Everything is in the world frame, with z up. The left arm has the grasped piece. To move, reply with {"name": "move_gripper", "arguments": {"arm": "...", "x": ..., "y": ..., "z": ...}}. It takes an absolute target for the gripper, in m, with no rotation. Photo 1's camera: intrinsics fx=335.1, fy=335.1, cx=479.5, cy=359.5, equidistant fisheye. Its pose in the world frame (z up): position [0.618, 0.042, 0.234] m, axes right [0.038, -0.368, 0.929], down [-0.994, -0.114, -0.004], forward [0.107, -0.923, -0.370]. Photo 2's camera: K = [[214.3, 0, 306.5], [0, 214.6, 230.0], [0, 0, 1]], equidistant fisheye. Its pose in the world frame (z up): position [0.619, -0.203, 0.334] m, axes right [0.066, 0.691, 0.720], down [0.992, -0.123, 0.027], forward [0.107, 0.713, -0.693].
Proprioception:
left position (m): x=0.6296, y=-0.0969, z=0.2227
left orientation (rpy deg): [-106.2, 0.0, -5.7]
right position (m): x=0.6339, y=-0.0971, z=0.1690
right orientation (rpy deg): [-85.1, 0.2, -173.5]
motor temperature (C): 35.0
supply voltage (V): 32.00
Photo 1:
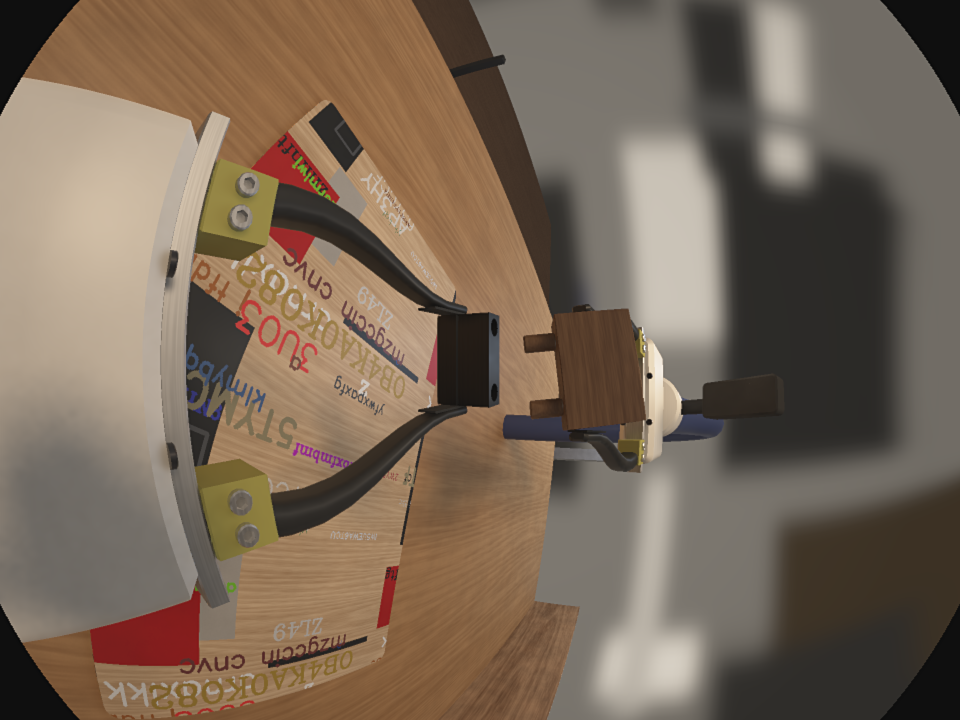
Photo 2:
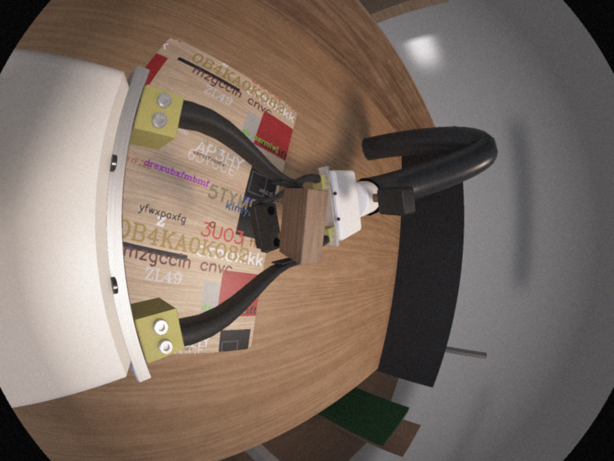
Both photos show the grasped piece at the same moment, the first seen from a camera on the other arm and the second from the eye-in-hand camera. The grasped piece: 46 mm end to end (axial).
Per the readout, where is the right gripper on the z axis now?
0.1690 m

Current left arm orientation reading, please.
[-106.2, 0.0, -5.7]

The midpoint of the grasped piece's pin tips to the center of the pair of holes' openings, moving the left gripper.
{"name": "move_gripper", "arguments": {"arm": "left", "x": 0.6366, "y": -0.0959, "z": 0.2085}}
